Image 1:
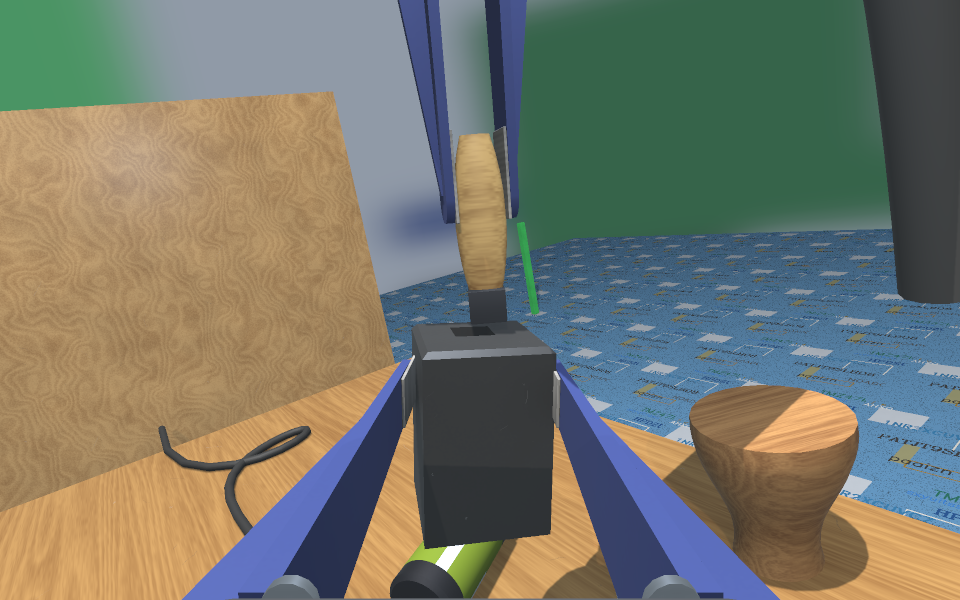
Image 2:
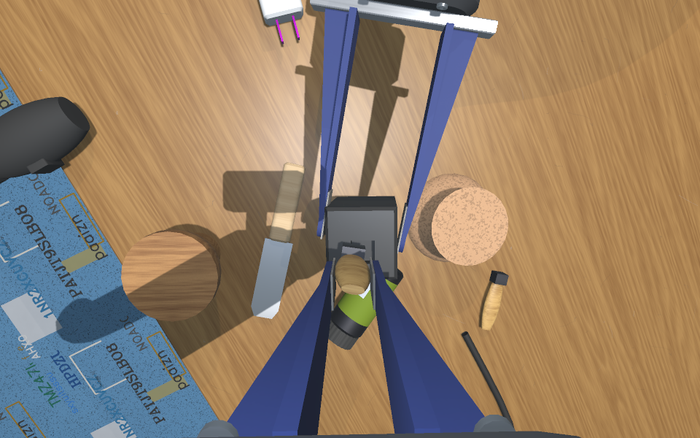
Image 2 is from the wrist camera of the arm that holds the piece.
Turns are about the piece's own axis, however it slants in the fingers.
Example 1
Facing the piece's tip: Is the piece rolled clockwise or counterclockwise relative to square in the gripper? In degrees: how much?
10 degrees counterclockwise

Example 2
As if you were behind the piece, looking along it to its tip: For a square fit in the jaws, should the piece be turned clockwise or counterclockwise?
counterclockwise
